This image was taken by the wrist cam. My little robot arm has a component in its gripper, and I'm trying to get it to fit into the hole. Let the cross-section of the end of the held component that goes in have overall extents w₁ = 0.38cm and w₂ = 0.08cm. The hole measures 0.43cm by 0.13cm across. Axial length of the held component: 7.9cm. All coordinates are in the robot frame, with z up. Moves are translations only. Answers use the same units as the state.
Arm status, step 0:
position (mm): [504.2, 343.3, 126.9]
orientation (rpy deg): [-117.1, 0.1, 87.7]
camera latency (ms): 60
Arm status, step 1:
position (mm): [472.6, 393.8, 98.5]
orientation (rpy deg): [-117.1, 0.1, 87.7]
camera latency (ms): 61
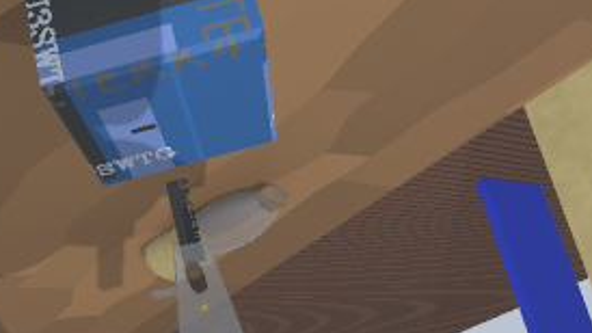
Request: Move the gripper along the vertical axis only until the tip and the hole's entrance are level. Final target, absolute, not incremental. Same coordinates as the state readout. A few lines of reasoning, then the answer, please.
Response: Now at [472.6, 393.8, 98.5]
Move by [0.0, 0.0, -14.5]
x: 472.6 + 0.0 = 472.6
y: 393.8 + 0.0 = 393.8
z: 98.5 - 14.5 = 84.0
Final answer: [472.6, 393.8, 84.0]

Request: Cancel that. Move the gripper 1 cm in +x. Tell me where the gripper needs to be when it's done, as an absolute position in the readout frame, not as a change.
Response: [482.6, 393.8, 98.5]

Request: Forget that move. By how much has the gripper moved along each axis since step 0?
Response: [-31.6, 50.5, -28.4]
